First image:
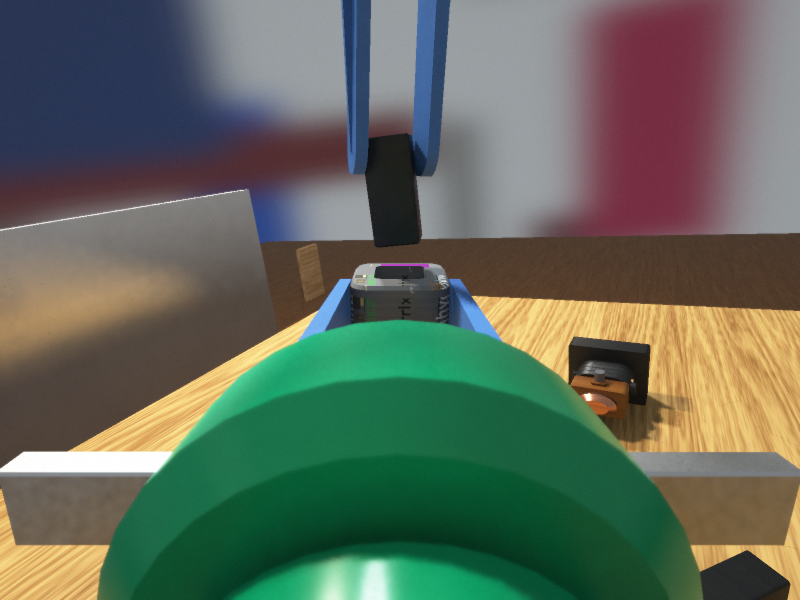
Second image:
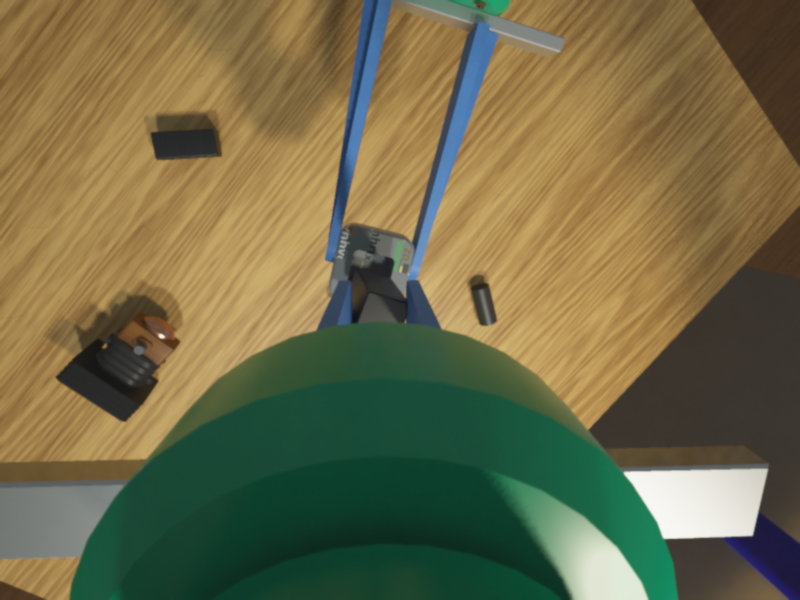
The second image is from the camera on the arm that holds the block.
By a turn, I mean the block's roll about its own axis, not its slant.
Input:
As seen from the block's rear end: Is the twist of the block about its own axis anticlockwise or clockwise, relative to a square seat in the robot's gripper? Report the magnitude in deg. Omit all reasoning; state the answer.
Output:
20.3 deg clockwise
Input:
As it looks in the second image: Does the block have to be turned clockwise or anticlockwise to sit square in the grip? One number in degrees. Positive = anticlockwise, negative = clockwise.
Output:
20.3
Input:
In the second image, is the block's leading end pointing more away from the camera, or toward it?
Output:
away
